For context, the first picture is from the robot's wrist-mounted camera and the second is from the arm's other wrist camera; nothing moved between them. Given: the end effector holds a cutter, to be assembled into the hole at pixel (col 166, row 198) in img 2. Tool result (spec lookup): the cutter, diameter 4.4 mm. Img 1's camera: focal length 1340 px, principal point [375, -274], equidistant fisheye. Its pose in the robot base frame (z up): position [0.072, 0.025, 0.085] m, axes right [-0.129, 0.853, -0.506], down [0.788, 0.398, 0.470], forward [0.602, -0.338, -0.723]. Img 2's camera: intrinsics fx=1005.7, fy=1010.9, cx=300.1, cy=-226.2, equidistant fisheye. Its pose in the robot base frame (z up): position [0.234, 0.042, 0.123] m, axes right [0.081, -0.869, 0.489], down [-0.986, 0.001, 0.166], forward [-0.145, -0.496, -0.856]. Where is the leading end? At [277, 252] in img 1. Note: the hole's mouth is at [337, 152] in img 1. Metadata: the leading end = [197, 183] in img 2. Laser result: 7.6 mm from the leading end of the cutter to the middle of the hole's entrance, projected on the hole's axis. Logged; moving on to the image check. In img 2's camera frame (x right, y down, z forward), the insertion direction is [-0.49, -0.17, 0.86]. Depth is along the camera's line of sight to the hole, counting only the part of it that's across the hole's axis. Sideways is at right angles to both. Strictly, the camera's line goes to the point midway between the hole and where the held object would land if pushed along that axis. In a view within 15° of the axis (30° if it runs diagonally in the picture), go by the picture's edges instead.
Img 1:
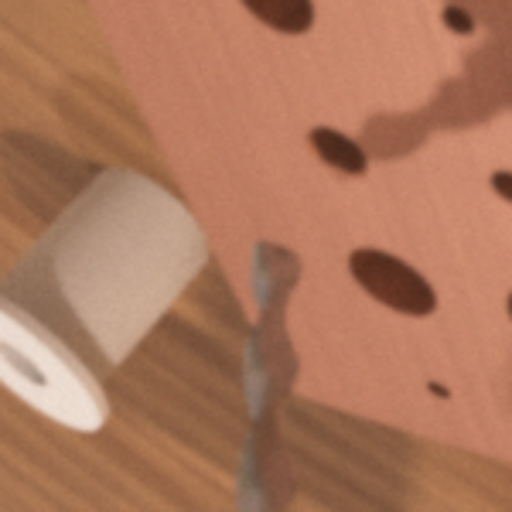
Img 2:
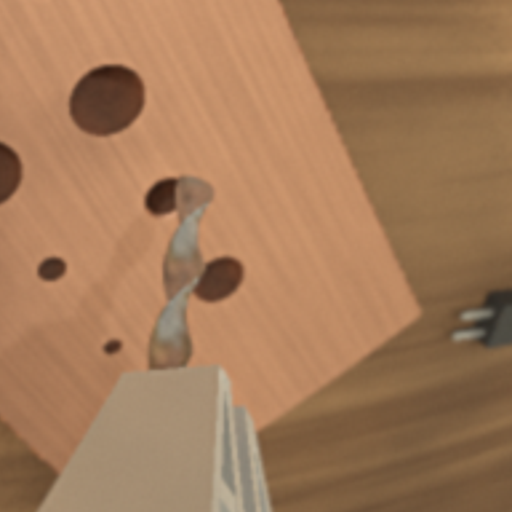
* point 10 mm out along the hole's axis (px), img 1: [271, 235]
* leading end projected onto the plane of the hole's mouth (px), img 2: [171, 152]
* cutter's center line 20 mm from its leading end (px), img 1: [268, 440]

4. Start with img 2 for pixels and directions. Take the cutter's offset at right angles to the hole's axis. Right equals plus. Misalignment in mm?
3.9 mm
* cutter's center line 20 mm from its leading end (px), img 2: [174, 321]
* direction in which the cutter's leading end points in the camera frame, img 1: [-0.02, -0.40, 0.92]
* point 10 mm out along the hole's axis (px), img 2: [200, 242]

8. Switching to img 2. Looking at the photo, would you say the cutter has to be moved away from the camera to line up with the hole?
Yes

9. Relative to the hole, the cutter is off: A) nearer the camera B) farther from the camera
A
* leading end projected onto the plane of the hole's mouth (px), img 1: [325, 192]

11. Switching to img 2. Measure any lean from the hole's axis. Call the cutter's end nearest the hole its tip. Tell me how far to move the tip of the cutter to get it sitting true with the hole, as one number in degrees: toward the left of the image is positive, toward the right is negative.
32.7°

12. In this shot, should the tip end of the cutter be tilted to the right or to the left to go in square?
It should be tilted to the left.
